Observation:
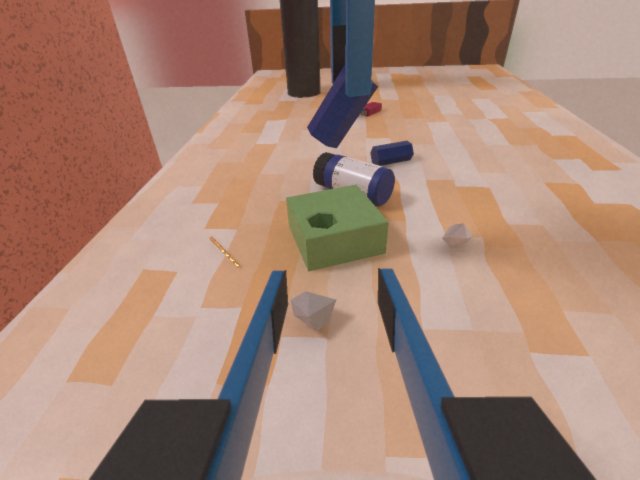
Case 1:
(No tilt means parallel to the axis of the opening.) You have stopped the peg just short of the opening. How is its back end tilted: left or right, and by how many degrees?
Right, 34°
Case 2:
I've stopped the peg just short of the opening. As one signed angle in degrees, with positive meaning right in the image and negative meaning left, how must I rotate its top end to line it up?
-34°
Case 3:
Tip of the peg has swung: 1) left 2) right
1
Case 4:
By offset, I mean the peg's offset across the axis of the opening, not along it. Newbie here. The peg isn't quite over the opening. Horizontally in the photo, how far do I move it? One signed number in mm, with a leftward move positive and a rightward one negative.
+2 mm
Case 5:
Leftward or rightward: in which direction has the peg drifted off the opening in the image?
Rightward
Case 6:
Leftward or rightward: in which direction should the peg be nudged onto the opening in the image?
Leftward
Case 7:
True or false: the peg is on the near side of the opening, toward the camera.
True
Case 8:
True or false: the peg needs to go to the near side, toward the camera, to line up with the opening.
False
